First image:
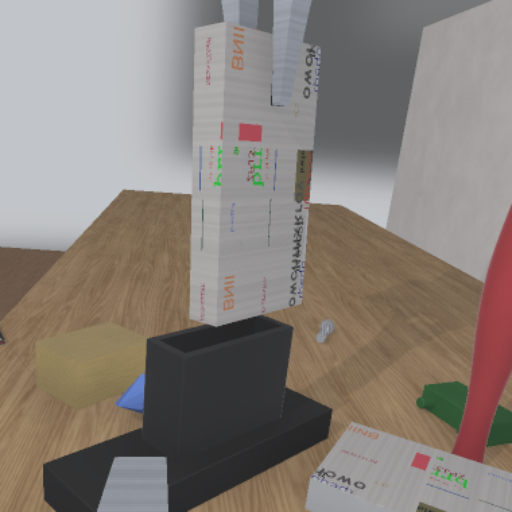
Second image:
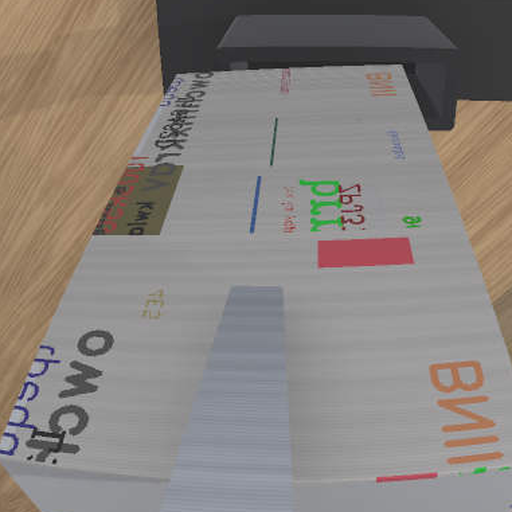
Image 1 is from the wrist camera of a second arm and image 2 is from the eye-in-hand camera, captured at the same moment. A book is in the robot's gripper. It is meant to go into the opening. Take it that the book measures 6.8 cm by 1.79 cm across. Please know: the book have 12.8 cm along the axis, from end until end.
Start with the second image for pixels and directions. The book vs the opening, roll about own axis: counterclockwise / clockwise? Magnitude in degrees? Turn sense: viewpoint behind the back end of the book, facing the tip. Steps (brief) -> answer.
Across its tip, its midline runs from x=181, y=100 to x=400, y=91
Matched to the opening, that would run from x=180, y=96 to x=400, y=95
So it's rolled about 2° counterclockwise
Final answer: counterclockwise, 2°
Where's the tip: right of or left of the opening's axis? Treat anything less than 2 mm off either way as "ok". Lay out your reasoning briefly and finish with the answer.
Tip at x=289, y=95, opening at x=338, y=89
Gap along the axis ≈ 9.2 mm
Pushed straight in, it lands at x=290, y=86
Its miss has a component of 48.0 px left
Scale that way ≈ 3.12 px/mm
Offset = 48.0 / 3.12 = 15.4 mm
Final answer: left
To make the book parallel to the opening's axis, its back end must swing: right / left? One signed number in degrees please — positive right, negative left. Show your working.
Tip at x=289, y=95
50 mm back along its center line: x=282, y=183
If it were straight, that would be at x=283, y=167
The difference has a component of 1.7 px left
At about 4.41 px/mm, that's 1.7 / 4.41 = 0.4 mm
Its back end leans asin(0.4 / 50) = 0° that way
Final answer: 0
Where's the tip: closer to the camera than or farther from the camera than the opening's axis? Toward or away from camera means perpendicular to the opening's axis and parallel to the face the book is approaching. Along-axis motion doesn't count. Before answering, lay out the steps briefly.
The second image: tip at x=289, y=95, opening at x=338, y=89
The first image: tip at x=248, y=311, opening at x=224, y=332
Let g be the gap along the axis, d the offset away from the second image's camera, and s the offset to the right in the second image
s ≈ -15.3 mm
In the second image it looks -0.8 mm out along the axis: 0.32 g + 0.94 d + 0.12 s = -0.8
In the first image it looks 12.2 mm out along the axis: 0.94 g + 0.23 d - 0.26 s = 12.2
Solving: g = 9.2 mm, d = -2.0 mm
Final answer: closer
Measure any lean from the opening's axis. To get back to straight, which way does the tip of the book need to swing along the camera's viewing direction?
Away from the camera
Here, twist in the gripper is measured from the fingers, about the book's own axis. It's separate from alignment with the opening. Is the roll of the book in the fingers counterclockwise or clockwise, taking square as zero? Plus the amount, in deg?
counterclockwise, 2°
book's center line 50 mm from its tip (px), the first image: x=253, y=212
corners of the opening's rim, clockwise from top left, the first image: x=159, y=339, x=256, y=315, x=282, y=326, x=185, y=353
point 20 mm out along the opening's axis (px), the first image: x=227, y=294
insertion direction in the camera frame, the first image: [-0.07, 0.94, 0.33]
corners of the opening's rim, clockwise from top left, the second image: x=230, y=62, x=446, y=63, x=441, y=118, x=232, y=117
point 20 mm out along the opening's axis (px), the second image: x=342, y=111
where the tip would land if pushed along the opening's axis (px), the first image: x=246, y=327
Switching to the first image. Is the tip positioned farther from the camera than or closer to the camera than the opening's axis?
farther
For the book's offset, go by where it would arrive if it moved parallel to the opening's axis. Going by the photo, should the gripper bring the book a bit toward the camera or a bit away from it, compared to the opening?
A bit toward the camera, 10.6 mm.
